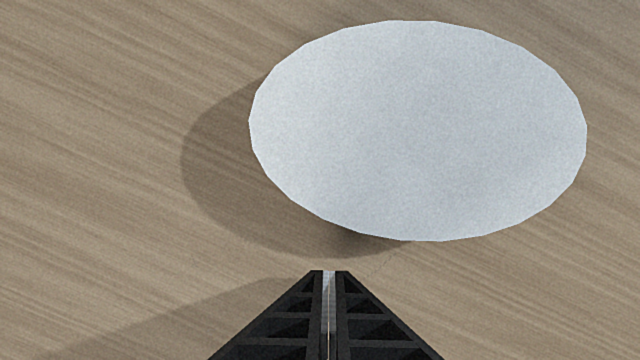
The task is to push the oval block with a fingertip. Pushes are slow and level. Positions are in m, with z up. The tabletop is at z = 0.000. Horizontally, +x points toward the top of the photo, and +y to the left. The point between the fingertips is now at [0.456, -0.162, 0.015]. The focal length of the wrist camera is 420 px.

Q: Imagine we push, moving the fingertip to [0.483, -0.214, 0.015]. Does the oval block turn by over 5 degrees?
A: Yes

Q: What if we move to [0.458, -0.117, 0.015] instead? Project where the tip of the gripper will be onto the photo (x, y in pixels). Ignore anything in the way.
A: [187, 278]

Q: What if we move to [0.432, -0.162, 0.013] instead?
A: [328, 350]

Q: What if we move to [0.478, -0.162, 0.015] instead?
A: [329, 221]
